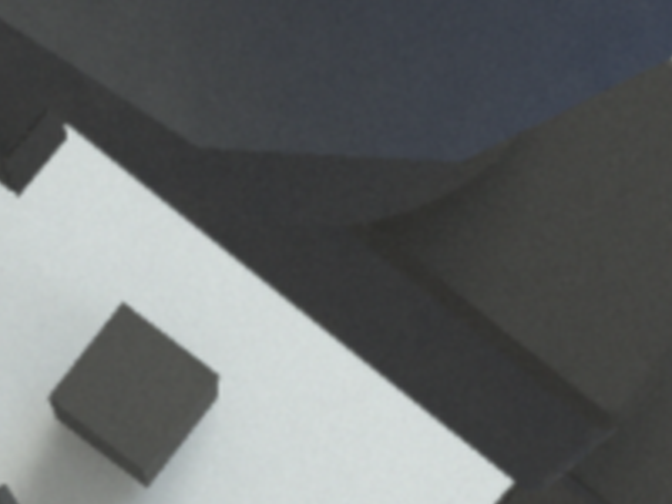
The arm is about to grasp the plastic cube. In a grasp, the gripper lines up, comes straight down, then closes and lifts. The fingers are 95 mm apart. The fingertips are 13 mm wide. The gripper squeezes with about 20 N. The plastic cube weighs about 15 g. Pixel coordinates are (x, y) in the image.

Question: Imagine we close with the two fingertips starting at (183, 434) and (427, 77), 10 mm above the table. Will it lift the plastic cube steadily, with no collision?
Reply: No.
